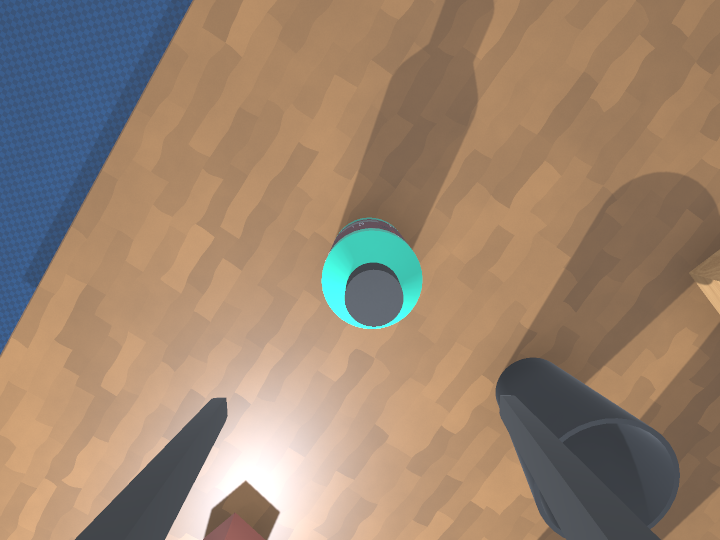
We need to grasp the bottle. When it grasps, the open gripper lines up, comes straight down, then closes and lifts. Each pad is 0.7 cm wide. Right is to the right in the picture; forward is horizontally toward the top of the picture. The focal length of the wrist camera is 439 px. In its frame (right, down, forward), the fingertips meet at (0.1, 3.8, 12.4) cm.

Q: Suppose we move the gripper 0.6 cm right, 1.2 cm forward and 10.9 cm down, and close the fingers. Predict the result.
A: It's held firmly, and lifts cleanly.

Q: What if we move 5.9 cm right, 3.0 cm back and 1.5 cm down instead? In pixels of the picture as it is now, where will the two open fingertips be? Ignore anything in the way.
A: (423, 469) and (658, 467)

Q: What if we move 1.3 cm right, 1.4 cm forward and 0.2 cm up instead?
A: (269, 362) and (551, 360)
